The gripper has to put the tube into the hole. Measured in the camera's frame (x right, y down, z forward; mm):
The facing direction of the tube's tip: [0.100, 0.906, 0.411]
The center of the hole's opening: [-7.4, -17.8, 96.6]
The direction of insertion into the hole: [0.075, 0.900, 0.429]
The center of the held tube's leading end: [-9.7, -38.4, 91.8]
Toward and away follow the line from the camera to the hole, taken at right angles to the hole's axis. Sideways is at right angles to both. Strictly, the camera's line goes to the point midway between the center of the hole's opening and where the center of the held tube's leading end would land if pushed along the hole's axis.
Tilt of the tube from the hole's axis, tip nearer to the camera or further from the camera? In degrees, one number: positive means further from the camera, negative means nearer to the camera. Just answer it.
-1
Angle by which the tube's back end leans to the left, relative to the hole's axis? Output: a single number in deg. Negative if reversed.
1
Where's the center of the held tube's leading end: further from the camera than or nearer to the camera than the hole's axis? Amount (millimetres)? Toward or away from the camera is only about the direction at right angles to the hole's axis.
5 mm further
